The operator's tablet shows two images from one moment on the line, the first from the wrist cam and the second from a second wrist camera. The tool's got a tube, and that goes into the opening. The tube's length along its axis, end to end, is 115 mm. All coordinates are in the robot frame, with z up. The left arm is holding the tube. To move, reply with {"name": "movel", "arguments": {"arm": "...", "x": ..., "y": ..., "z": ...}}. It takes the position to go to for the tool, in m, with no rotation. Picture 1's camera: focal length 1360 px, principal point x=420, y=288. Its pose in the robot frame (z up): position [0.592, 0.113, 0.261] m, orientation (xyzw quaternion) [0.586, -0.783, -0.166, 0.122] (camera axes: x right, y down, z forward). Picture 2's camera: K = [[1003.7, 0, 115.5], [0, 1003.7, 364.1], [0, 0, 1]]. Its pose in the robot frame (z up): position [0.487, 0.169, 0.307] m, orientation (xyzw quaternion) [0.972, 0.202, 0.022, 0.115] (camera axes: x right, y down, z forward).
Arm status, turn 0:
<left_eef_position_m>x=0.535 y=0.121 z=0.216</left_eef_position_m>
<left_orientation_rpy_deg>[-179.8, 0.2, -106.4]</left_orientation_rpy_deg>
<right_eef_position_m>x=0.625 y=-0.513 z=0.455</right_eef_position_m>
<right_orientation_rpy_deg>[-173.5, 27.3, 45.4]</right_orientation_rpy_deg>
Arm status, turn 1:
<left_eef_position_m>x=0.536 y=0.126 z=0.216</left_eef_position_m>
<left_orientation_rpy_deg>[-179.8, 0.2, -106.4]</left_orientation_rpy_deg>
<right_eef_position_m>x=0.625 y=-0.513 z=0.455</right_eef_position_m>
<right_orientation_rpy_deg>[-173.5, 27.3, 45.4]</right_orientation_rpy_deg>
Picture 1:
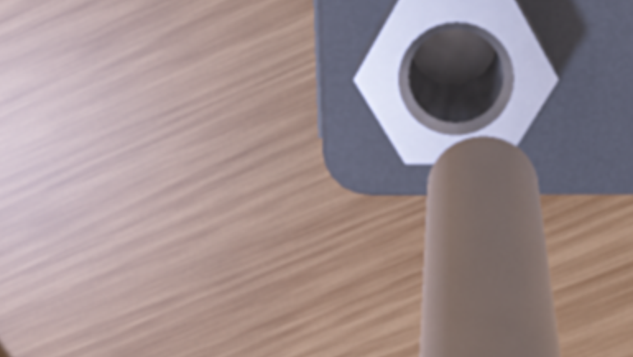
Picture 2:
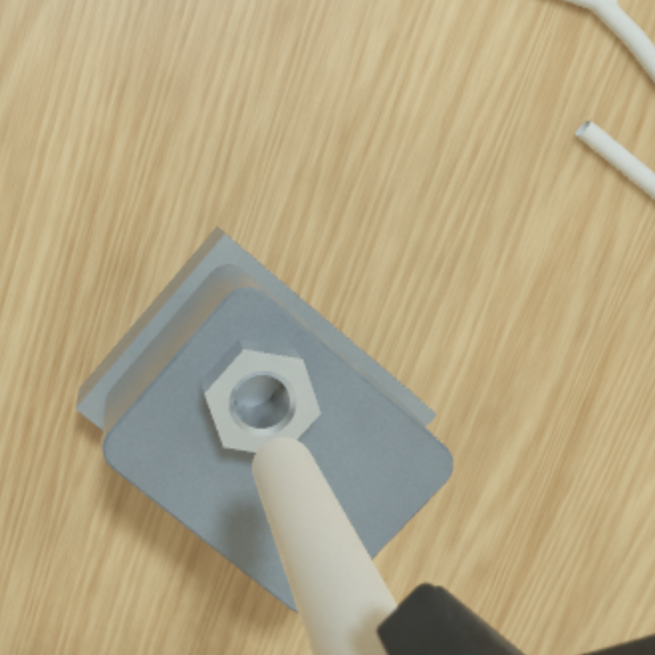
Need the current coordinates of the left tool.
x=0.536 y=0.126 z=0.216
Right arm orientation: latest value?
[-173.5, 27.3, 45.4]
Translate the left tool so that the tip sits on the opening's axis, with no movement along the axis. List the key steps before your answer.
Now at x=0.536 y=0.126 z=0.216
Move by x=0.001 y=0.002 z=0.000
x: 0.536 + 0.001 = 0.537
y: 0.126 + 0.002 = 0.128
z: 0.216 + 0.000 = 0.216
Answer: {"name": "movel", "arguments": {"arm": "left", "x": 0.537, "y": 0.128, "z": 0.216}}
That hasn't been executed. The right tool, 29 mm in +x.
{"name": "movel", "arguments": {"arm": "right", "x": 0.654, "y": -0.513, "z": 0.455}}
